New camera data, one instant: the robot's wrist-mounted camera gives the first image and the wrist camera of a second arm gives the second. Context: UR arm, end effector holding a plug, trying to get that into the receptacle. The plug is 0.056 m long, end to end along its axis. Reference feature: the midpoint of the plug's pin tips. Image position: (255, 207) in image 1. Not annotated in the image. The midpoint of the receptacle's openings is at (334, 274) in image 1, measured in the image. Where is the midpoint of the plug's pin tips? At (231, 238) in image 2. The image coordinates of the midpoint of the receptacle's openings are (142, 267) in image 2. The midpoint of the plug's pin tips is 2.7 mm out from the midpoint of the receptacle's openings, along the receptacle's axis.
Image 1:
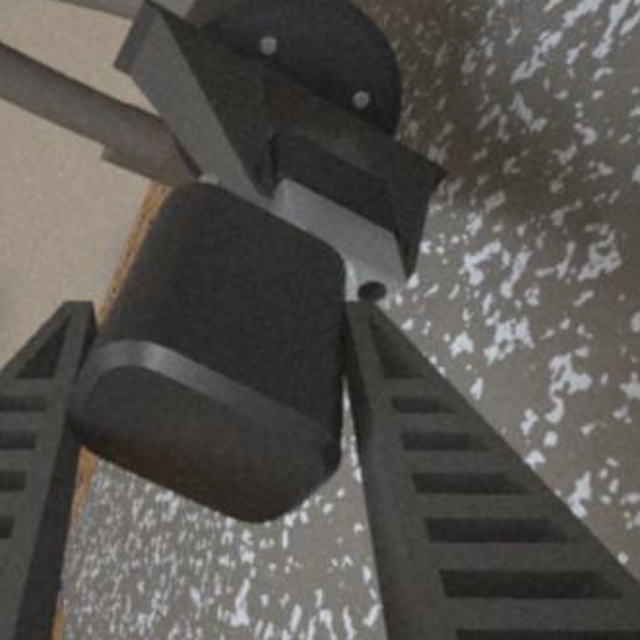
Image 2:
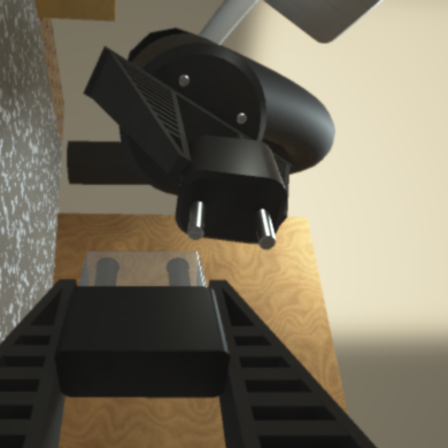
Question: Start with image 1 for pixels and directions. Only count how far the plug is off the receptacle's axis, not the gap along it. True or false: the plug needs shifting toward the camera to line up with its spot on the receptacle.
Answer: False

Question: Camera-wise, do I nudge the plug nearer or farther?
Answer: farther

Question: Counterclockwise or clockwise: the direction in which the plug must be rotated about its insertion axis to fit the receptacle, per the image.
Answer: clockwise

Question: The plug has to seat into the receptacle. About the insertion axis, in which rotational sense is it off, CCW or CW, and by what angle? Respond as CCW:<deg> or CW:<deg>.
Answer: CCW:4

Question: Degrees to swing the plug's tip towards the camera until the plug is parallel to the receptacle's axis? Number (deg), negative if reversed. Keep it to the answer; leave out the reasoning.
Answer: 5

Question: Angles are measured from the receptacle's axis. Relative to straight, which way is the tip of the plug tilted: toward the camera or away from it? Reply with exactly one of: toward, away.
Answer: away

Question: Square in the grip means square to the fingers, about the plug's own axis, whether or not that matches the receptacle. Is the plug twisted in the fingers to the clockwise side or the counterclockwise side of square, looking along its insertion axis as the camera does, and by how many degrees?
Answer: the clockwise side, 27 degrees

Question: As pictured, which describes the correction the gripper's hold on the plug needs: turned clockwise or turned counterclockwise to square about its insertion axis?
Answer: It needs to be turned counterclockwise.

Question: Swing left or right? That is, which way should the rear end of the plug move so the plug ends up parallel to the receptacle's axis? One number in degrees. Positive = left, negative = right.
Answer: -7

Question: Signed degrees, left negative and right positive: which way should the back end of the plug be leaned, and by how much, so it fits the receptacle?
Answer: +7°

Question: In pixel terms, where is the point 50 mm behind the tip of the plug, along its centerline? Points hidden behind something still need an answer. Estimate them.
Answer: (205, 409)

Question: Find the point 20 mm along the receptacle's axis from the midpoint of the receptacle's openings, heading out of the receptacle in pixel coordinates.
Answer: (344, 346)

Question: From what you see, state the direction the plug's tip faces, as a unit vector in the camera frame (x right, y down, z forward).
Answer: [0.19, -0.58, 0.79]

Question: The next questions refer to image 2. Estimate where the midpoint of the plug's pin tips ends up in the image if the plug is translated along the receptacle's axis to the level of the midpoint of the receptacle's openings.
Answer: (233, 243)

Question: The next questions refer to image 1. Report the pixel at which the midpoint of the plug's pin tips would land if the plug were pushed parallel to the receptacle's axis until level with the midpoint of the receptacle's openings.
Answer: (255, 199)

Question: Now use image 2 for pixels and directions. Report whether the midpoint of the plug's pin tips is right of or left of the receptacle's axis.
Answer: right

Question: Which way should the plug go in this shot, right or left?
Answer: It should go left.
